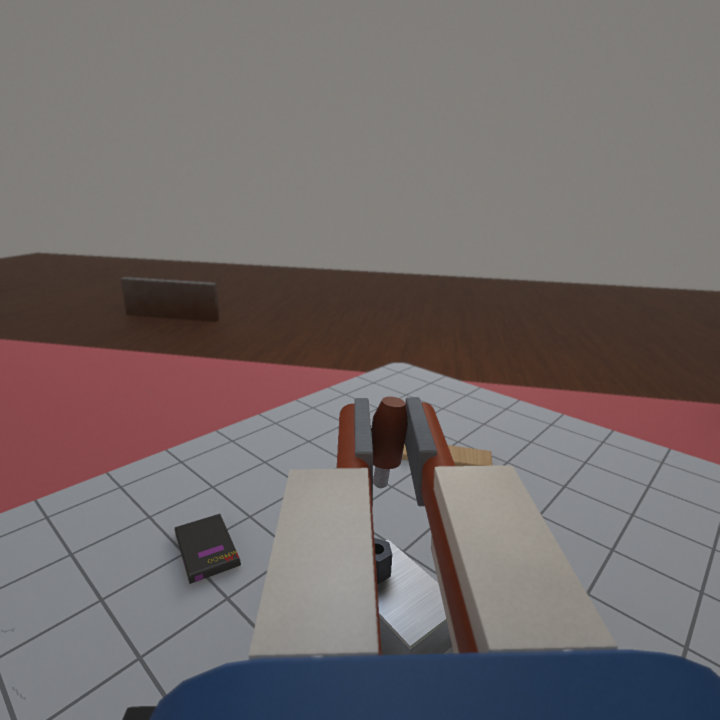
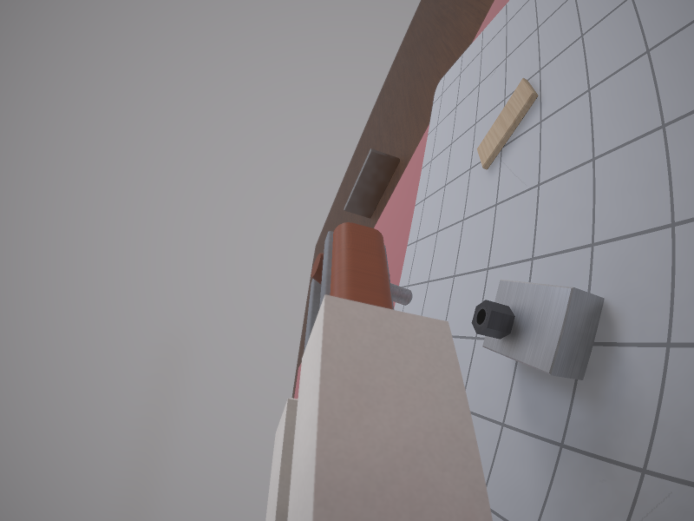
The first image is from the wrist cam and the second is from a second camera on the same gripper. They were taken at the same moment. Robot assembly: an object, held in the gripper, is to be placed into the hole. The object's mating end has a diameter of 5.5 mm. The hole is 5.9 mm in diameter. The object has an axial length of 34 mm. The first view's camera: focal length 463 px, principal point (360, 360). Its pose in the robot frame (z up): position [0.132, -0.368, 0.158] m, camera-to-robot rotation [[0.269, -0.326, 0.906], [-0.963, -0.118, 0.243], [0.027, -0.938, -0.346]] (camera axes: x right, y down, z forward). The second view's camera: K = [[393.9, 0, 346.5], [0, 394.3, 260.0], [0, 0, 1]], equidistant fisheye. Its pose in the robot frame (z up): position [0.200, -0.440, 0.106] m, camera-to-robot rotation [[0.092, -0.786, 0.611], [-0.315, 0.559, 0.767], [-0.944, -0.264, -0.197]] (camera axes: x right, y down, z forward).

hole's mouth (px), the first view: (376, 549)
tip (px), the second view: (409, 298)

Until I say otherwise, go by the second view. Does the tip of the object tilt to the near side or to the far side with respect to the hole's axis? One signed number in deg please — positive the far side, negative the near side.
4
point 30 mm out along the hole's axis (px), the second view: (408, 297)
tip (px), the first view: (379, 485)
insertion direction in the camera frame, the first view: [-0.03, 0.94, 0.35]
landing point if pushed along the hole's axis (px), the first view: (376, 549)
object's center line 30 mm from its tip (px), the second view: (327, 269)

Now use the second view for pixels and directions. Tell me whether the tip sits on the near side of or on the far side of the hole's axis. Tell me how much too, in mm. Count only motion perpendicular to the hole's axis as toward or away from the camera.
near side, 0.1 mm
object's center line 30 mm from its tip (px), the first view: (391, 411)
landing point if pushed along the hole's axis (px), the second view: (481, 316)
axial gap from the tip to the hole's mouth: 29.4 mm
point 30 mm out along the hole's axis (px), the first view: (379, 483)
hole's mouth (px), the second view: (481, 316)

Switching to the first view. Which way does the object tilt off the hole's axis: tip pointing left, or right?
left

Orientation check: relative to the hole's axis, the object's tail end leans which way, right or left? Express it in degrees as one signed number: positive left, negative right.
-5
